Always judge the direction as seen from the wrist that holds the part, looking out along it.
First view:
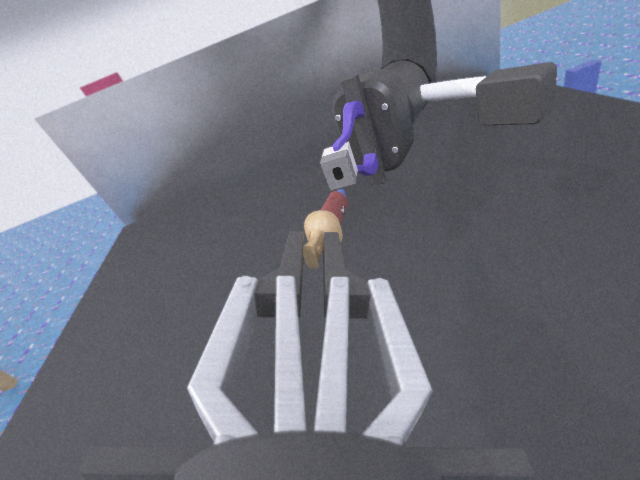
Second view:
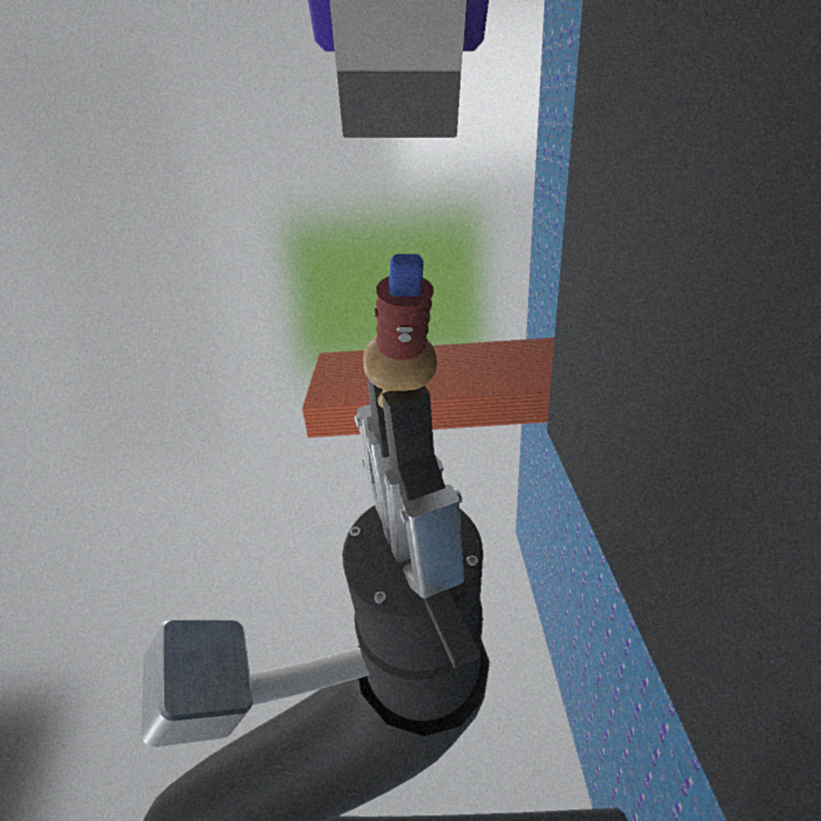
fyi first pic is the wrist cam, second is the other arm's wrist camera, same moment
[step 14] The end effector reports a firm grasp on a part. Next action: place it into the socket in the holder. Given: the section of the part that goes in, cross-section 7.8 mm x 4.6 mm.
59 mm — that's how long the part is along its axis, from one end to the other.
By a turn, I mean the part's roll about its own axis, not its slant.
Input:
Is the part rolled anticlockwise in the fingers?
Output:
Yes
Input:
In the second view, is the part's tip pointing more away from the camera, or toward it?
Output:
Toward
